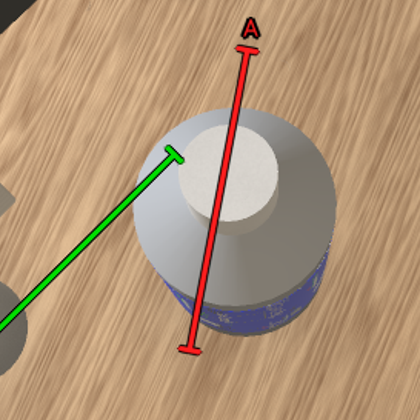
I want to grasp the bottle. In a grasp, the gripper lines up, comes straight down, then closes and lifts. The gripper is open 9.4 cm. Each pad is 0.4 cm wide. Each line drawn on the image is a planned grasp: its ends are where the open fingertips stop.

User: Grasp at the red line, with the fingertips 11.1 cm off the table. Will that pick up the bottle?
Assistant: Yes
